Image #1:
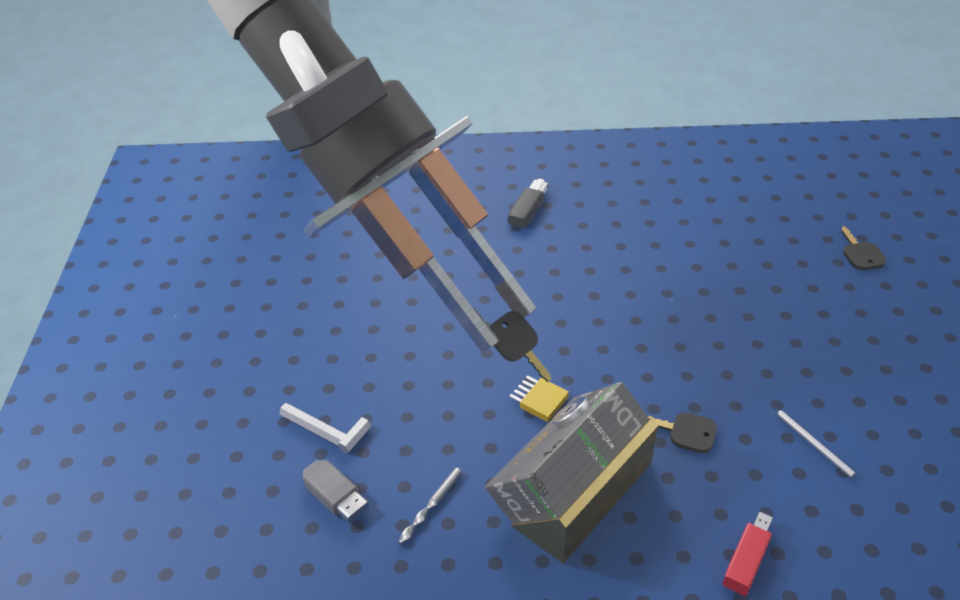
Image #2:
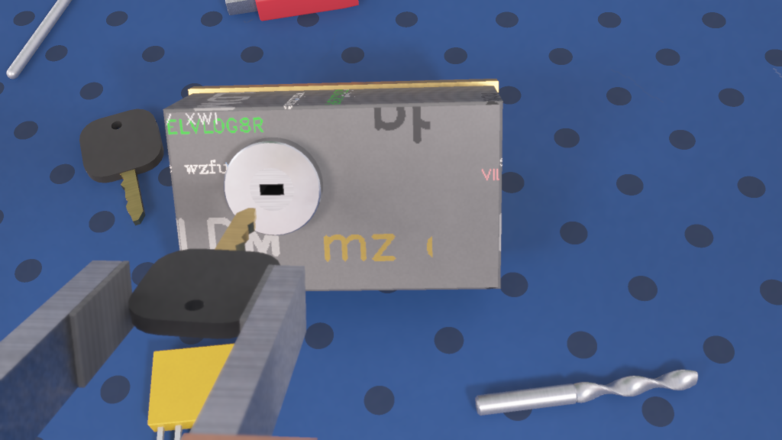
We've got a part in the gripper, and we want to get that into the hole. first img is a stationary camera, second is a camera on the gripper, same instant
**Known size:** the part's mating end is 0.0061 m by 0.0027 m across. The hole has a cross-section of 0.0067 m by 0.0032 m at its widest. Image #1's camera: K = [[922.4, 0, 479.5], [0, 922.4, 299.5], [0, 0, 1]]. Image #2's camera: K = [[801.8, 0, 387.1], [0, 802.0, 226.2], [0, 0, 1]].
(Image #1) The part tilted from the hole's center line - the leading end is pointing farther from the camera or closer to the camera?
Closer

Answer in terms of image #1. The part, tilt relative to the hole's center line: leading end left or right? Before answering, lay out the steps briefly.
Leading end at (549, 381)
30 mm back along its center line: (518, 343)
If it were straight, that would be at (520, 342)
The difference has a component of 1.6 px left
At about 1.61 px/mm, that's 1.6 / 1.61 = 1.0 mm
Its rear end leans asin(1.0 / 30) = 2° that way, so its leading end points right
Final answer: Right
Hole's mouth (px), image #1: (568, 409)
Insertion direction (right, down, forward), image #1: [0.60, 0.80, 0.07]
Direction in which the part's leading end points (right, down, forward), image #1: [0.62, 0.77, -0.11]
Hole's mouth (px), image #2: (271, 189)
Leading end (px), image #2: (252, 212)
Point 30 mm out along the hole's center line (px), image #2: (248, 223)
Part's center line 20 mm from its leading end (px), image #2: (229, 252)
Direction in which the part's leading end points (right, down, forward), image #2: [0.11, -0.46, 0.88]
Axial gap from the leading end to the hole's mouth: 21.3 mm
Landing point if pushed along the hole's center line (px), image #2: (268, 189)
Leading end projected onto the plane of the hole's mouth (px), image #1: (569, 408)

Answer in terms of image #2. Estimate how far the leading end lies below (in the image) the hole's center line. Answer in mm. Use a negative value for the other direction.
0.0

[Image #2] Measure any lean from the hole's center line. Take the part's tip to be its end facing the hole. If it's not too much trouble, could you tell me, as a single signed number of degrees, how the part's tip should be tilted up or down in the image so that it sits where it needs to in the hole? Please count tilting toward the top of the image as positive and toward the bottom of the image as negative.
-10°

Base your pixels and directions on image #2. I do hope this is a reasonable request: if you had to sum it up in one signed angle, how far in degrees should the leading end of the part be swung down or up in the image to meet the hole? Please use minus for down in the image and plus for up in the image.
-10°
